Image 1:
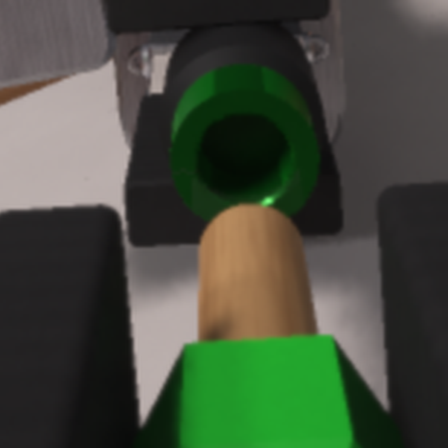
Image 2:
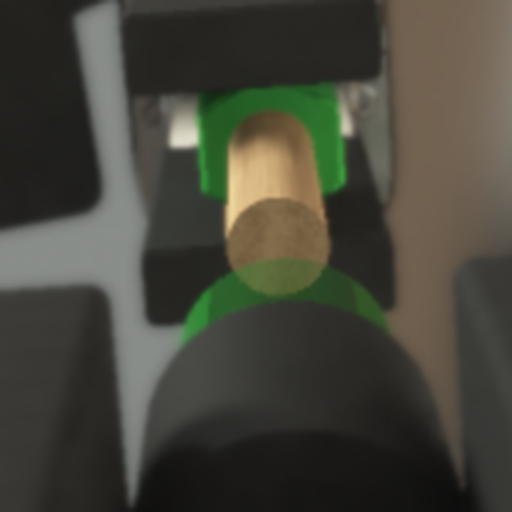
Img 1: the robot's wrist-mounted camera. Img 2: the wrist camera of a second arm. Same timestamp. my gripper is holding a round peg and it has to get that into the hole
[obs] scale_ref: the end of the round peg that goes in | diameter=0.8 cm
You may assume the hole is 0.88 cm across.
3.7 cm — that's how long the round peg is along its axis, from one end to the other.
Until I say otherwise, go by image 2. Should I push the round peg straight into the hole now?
Yes. It's lined up and straight, so guide it straight in.
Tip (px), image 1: [251, 253]
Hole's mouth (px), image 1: [244, 161]
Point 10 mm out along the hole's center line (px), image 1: [247, 200]
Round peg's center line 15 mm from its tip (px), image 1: [259, 350]
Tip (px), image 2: [278, 246]
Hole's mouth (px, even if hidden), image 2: [286, 362]
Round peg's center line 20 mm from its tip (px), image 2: [272, 169]
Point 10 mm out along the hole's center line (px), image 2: [282, 301]
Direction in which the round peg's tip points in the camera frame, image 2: [-0.02, 0.16, -0.99]
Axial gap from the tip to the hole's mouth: 20.9 mm
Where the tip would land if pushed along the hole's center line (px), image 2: [286, 362]
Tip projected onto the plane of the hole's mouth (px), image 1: [244, 161]
